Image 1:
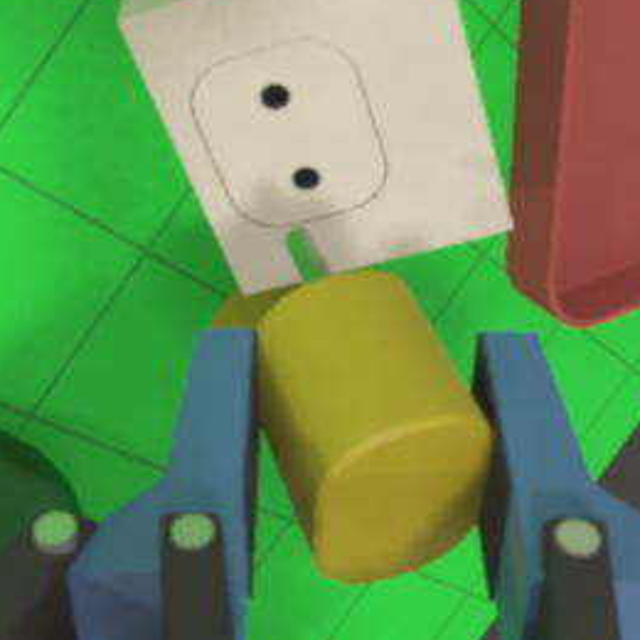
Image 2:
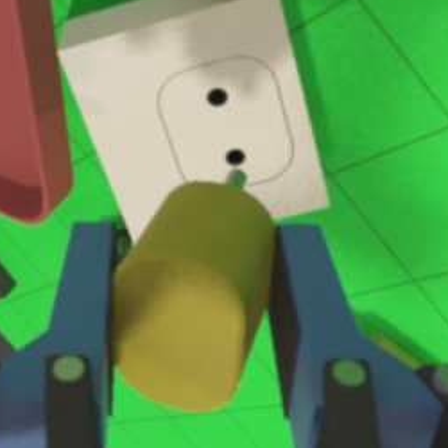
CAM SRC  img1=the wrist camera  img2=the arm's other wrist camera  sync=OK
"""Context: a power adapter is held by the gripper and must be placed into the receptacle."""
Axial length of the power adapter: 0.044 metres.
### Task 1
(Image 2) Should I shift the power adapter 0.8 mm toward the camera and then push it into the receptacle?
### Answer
No. That move goes the wrong way. Swing the power adapter's tail end 17° right and 7° away from the camera, pivoting on its leading end. Twist it 18° counterclockwise, as seen from its tail end. Shift the power adapter 0.8 mm away from the camera. Then push it straight in.

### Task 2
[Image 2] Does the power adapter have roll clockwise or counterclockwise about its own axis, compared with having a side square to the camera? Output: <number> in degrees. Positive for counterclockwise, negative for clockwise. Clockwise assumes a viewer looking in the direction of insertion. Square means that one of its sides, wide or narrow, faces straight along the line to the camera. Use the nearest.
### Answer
18
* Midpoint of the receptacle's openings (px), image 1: [291, 139]
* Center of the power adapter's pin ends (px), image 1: [295, 280]
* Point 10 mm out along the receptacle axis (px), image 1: [291, 169]
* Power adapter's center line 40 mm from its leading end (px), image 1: [393, 483]
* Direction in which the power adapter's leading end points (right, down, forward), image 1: [-0.30, -0.63, 0.71]
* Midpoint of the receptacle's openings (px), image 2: [226, 128]
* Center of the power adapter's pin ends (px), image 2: [235, 213]
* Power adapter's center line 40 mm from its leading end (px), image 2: [180, 323]
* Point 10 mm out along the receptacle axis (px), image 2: [228, 147]
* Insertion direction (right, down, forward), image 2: [0.05, -0.51, 0.86]
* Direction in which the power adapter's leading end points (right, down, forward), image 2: [0.36, -0.42, 0.83]
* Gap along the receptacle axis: 39.6 mm
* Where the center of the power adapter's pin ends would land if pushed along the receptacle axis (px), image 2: [224, 125]
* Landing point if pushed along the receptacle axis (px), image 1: [294, 142]

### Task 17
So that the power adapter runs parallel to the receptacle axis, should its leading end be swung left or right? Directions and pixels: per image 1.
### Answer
Right

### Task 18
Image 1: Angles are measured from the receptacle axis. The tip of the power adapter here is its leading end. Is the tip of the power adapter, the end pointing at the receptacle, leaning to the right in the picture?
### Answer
No
